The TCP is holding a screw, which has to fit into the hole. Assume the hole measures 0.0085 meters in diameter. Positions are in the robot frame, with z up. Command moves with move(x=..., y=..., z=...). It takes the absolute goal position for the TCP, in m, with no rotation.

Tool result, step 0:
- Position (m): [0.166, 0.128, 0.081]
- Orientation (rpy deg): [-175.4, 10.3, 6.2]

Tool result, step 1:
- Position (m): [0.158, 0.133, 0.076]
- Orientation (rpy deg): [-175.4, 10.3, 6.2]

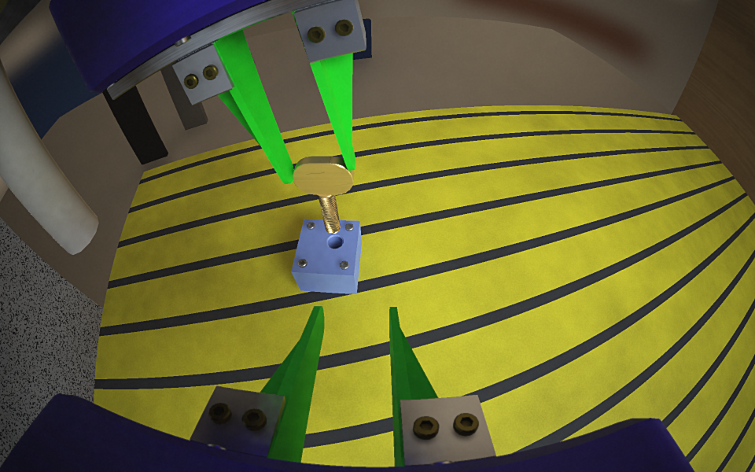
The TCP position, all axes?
[0.158, 0.133, 0.076]
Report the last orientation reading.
[-175.4, 10.3, 6.2]
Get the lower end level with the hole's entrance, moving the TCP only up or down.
move(x=0.158, y=0.133, z=0.060)
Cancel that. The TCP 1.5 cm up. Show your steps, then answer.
Now at [0.158, 0.133, 0.076]
Move by [0.000, 0.000, 0.015]
x: 0.158 + 0.000 = 0.158
y: 0.133 + 0.000 = 0.133
z: 0.076 + 0.015 = 0.091
So: move(x=0.158, y=0.133, z=0.091)
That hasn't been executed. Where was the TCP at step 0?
[0.166, 0.128, 0.081]
